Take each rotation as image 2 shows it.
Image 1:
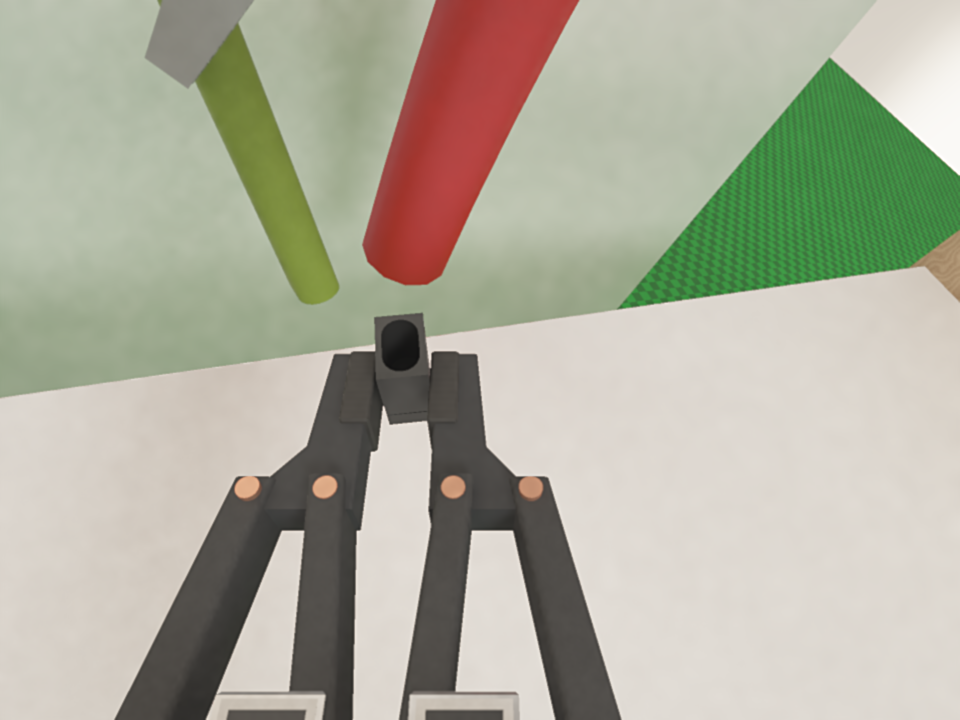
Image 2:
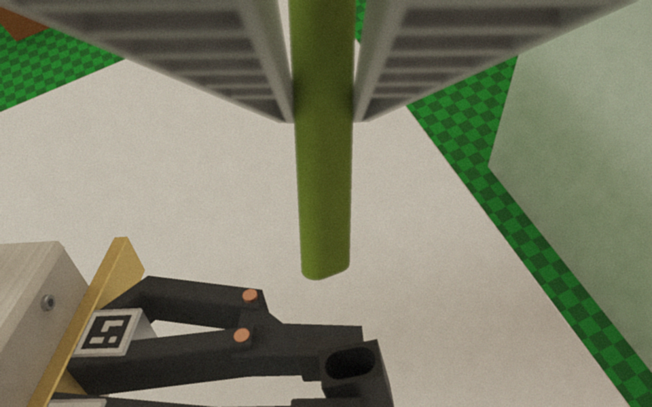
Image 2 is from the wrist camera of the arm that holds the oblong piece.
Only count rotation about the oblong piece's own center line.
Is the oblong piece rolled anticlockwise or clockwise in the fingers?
anticlockwise
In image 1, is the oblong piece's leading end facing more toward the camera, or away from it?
away
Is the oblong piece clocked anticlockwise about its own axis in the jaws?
yes
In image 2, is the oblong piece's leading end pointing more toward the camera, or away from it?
away
